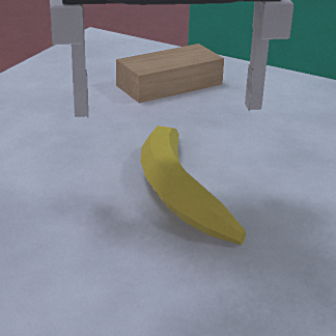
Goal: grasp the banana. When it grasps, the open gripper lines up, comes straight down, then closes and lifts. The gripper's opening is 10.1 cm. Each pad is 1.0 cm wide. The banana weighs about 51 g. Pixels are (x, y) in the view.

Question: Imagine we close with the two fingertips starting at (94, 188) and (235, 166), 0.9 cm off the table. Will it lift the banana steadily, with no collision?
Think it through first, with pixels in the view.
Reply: Way in: clear.
The fingers overlap it by 1.4 cm from their tips.
Width at the pads: 2.7 cm
Once gripped, the pads press on it head-on.
Weight: about 51 g
Center of mass: (174, 174), 0.7 cm horizontally from the middle of where it's gripped
The pads can hold that.
Answer: Yes.
